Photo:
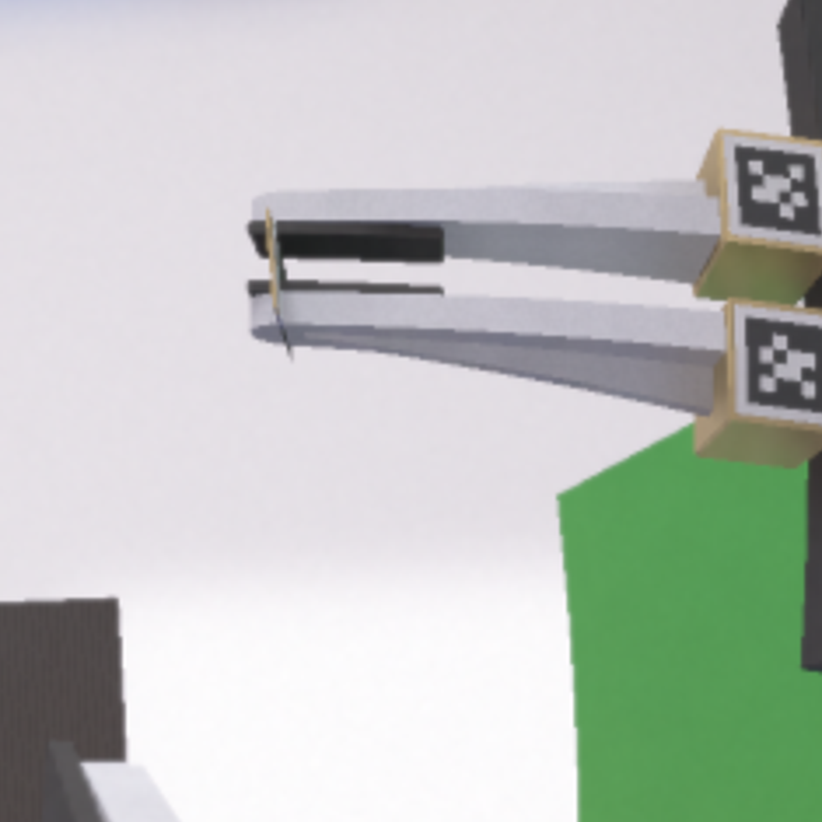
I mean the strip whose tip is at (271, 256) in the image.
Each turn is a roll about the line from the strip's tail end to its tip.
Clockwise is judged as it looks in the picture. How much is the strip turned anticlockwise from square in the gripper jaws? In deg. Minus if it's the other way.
+5

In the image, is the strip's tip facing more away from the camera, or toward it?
toward
